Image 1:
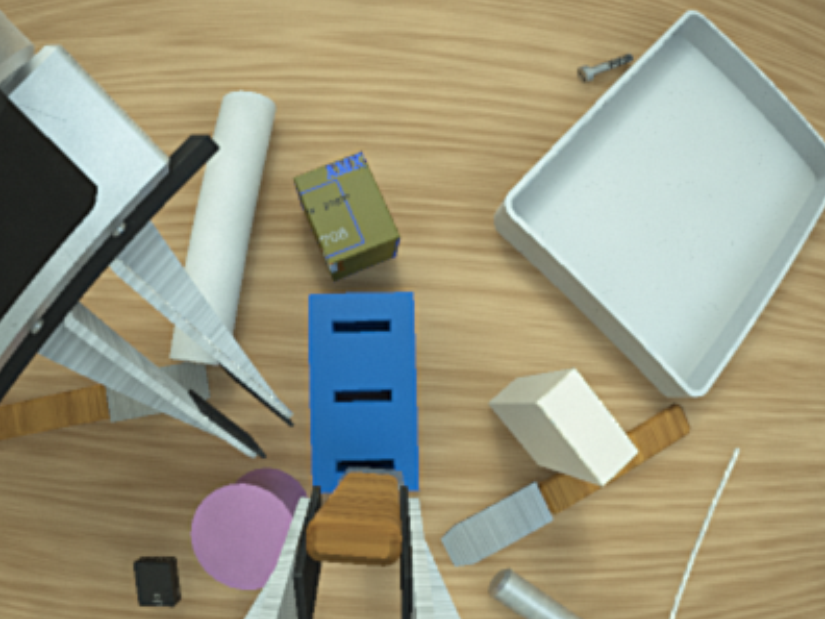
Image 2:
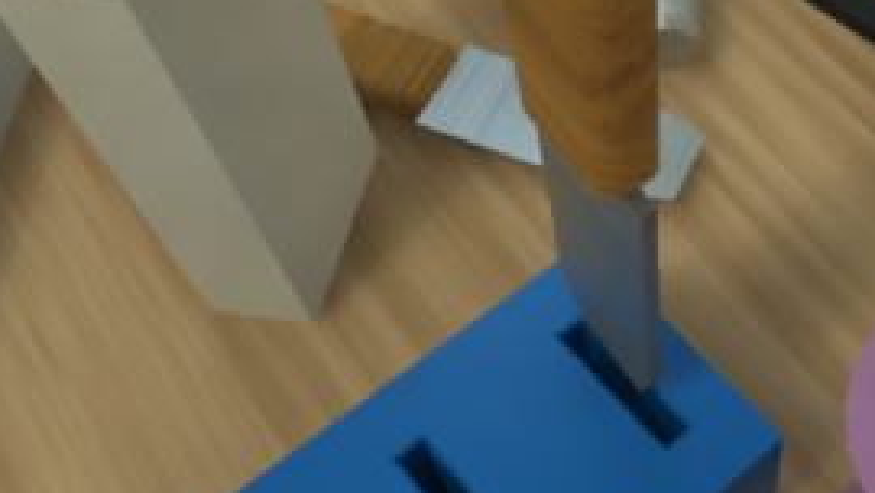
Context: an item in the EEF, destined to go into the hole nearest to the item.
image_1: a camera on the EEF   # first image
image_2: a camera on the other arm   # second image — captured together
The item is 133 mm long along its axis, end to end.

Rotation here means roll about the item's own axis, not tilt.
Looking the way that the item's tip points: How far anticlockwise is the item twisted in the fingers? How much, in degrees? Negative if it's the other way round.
-4.0
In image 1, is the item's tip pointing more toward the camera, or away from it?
Away
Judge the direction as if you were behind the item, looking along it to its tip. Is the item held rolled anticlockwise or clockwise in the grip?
Clockwise
